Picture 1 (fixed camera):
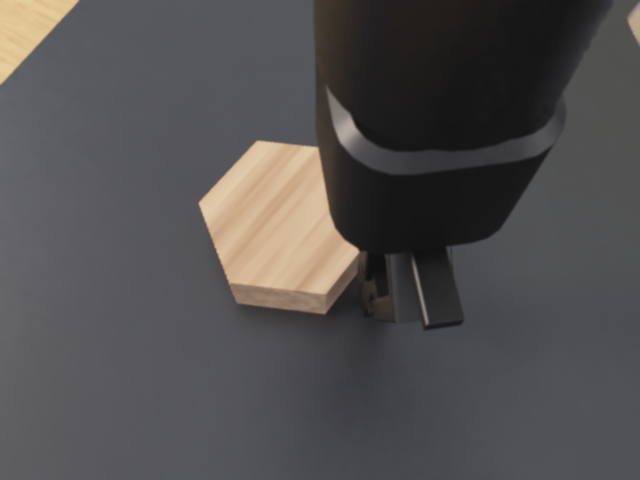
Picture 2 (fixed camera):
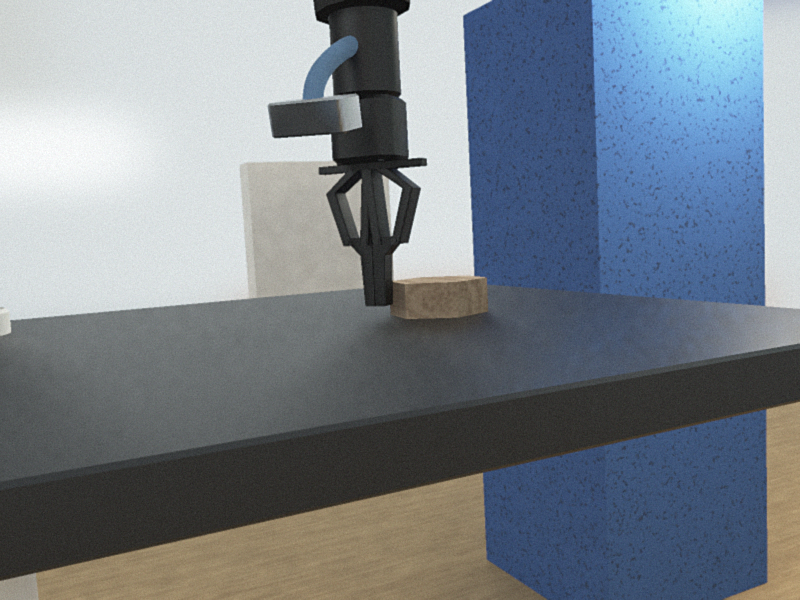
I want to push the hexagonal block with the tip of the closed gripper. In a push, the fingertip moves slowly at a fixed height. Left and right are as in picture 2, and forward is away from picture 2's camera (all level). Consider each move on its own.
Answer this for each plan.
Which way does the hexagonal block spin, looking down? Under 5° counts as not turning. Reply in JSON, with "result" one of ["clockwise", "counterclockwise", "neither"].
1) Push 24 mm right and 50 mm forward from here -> {"result": "clockwise"}
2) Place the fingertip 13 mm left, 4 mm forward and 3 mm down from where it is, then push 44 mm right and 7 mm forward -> {"result": "neither"}
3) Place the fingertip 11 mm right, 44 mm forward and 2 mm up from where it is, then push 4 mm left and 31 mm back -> {"result": "counterclockwise"}
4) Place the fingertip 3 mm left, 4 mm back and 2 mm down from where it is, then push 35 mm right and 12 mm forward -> {"result": "neither"}
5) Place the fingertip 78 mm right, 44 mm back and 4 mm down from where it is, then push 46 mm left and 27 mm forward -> {"result": "clockwise"}
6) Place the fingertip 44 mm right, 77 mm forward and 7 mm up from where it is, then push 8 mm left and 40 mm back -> {"result": "counterclockwise"}
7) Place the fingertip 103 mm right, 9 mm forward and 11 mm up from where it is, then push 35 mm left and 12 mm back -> {"result": "clockwise"}
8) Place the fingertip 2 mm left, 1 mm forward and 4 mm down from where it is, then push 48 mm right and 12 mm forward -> {"result": "neither"}
